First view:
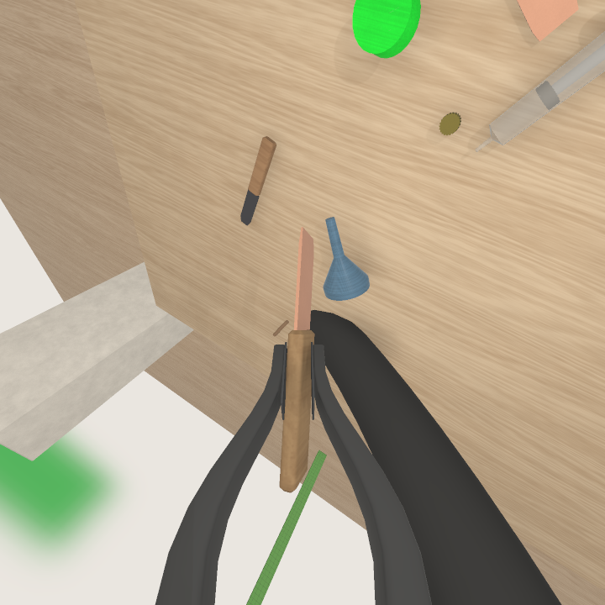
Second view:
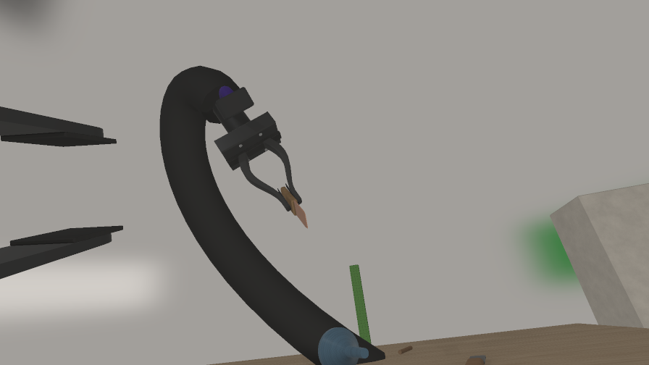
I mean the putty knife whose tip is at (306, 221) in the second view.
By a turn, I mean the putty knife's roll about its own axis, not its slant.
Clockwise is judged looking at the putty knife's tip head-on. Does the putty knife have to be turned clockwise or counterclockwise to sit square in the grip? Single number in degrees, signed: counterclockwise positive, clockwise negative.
18
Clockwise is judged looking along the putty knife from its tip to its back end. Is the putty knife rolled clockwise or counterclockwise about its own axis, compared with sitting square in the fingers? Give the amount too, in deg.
Clockwise, 18 degrees
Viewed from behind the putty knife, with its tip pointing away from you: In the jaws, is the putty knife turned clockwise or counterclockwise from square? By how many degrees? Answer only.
Counterclockwise, 18 degrees
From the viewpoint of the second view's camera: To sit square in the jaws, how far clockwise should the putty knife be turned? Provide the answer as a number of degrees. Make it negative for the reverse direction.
-18
